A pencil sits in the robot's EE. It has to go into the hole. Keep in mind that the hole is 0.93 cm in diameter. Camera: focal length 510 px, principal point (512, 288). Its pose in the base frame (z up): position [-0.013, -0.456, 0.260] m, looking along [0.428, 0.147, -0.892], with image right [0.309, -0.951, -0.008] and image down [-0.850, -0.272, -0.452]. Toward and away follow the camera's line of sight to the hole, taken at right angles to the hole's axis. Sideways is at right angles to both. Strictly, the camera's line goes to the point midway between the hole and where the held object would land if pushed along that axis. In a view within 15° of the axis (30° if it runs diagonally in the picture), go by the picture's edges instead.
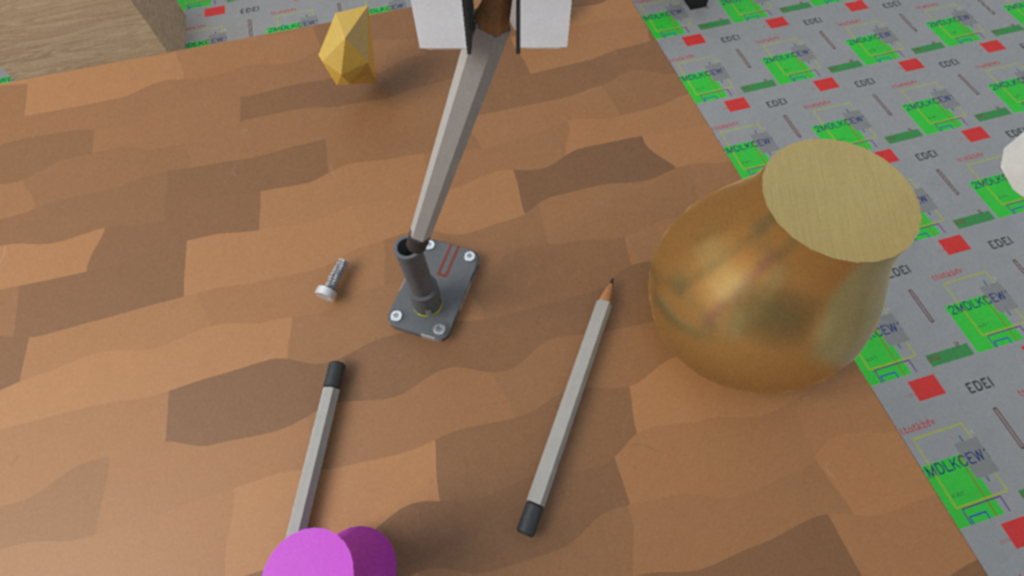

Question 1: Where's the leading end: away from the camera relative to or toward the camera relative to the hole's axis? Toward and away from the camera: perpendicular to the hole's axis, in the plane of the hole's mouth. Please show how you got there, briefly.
Leading end at (416, 245), hole at (407, 246)
Gap along the axis ≈ 9.1 mm
Pushed straight in, it lands at (420, 256)
Its miss has a component of 12.8 px toward the camera
Scale that way ≈ 1.91 px/mm
Offset = 12.8 / 1.91 = 6.7 mm
Answer: toward
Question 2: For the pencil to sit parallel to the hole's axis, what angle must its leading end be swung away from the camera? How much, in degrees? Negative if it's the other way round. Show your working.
Leading end at (416, 245)
50 mm back along its center line: (435, 189)
If it were straight, that would be at (390, 167)
The difference has a component of 28.7 px toward the camera
At about 2.35 px/mm, that's 28.7 / 2.35 = 12.2 mm
Its top leans asin(12.2 / 50) = 14° that way, so its leading end points away from the camera
Answer: -14
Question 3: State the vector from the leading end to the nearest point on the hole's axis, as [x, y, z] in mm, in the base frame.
[2.7, 7.3, 0.0]
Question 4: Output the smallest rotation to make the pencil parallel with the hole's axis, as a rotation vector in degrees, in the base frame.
[-19, 3, 0]
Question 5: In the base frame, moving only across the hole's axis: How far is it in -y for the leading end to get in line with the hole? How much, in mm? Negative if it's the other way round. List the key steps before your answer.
Move right ≈ -4.0 mm, along [0.63, -0.78, 0.00]
Move away from the camera ≈ 6.7 mm, along [0.78, 0.63, 0.00]
y: -4.0 × -0.78 + 6.7 × 0.63 = 7.3 mm
Answer: -7.3
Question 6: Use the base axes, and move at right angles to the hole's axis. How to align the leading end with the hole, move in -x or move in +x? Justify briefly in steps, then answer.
Move right ≈ -4.0 mm, along [0.63, -0.78, 0.00]
Move away from the camera ≈ 6.7 mm, along [0.78, 0.63, 0.00]
x: -4.0 × 0.63 + 6.7 × 0.78 = 2.7 mm
Answer: +x
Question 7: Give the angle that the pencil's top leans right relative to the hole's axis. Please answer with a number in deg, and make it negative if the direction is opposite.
13
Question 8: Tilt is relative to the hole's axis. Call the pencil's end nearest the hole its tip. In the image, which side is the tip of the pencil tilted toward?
Left
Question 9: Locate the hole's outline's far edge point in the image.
(404, 238)
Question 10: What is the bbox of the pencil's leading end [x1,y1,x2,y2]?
[408, 238, 424, 252]
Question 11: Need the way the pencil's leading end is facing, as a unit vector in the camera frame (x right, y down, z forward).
[-0.29, 0.30, 0.91]
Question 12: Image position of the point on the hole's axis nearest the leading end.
(403, 235)
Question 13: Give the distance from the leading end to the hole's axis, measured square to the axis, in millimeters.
7.8 mm
